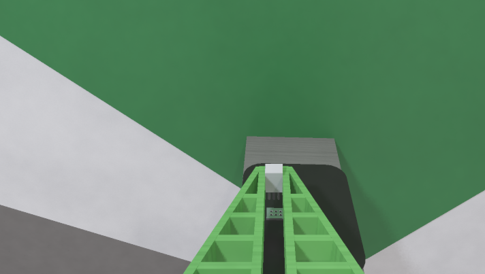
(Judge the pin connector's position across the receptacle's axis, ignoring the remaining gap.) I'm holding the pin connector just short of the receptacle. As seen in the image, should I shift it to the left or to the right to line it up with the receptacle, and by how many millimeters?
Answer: To the right, 2 mm

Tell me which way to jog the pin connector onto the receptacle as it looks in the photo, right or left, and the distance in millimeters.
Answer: Right, 2 millimeters

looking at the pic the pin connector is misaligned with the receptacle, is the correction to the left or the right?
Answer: to the right

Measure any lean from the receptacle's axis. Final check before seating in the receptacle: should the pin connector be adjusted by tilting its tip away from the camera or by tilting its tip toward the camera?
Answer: It should be adjusted by tilting its tip 8° toward the camera.

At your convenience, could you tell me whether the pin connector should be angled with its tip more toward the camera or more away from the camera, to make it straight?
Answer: Toward

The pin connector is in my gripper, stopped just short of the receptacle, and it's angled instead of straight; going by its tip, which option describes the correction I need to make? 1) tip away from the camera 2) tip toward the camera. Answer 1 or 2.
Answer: 2
